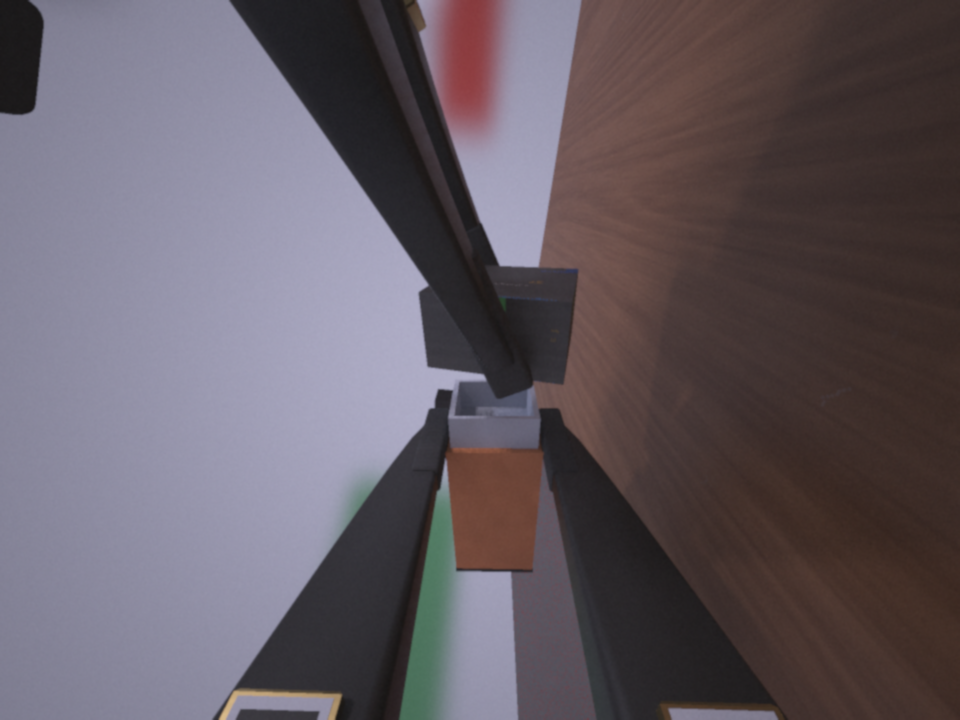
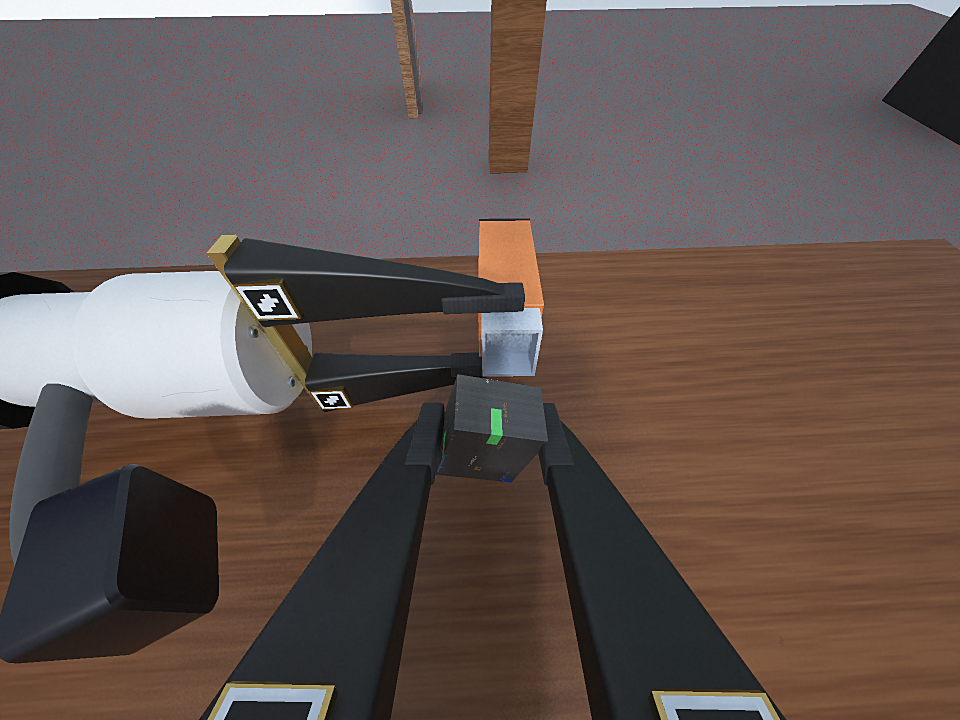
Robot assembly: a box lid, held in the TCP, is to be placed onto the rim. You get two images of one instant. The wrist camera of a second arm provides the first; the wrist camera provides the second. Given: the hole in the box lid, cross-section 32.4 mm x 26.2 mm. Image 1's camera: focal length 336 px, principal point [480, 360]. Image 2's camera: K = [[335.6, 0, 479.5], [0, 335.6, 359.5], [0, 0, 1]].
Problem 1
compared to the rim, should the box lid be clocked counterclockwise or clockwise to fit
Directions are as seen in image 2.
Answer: counterclockwise

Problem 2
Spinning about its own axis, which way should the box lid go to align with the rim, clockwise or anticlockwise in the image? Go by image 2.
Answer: It should go anticlockwise.

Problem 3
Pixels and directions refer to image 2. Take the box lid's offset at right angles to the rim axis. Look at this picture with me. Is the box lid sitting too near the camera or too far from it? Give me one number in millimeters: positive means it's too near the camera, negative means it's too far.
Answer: -2.9 mm

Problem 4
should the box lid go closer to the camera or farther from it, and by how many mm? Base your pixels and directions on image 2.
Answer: closer to the camera, 2.9 mm

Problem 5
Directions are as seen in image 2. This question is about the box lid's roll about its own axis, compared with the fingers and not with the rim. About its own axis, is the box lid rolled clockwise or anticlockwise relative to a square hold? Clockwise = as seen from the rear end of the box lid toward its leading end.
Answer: clockwise
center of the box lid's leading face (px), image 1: [505, 350]
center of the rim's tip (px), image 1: [493, 397]
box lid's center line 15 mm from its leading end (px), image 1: [505, 303]
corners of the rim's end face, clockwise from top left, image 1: [455, 379], [532, 379], [540, 418], [448, 418]
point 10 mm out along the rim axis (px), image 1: [493, 374]
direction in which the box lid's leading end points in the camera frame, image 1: [0.03, 0.88, 0.47]
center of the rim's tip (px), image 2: [510, 355]
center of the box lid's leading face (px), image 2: [486, 407]
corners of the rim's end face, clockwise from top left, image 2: [481, 330], [543, 329], [534, 376], [482, 376]
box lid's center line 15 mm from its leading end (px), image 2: [486, 442]
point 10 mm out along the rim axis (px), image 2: [511, 373]
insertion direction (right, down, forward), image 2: [0.01, -0.77, 0.64]
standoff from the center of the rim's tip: 24.7 mm
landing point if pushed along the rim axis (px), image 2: [486, 360]
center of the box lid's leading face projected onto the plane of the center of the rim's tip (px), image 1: [504, 415]
